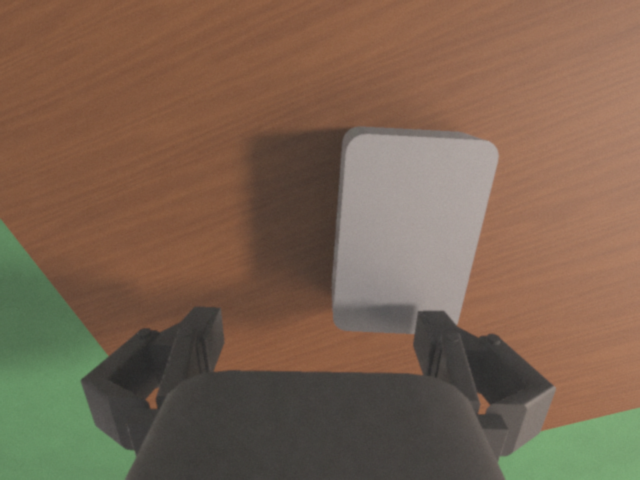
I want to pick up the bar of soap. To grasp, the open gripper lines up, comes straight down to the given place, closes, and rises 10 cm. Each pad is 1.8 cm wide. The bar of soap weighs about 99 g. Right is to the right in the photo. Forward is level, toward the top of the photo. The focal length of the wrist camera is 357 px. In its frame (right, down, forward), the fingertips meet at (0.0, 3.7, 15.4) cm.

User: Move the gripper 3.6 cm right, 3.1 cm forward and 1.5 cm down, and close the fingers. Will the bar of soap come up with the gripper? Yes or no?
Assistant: Yes

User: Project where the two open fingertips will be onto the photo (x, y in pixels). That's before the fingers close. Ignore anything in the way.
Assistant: (305, 244) and (496, 247)

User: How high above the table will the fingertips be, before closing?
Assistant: 1.7 cm

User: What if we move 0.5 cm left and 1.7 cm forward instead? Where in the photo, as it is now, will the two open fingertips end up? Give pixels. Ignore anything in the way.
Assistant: (206, 291) and (406, 294)
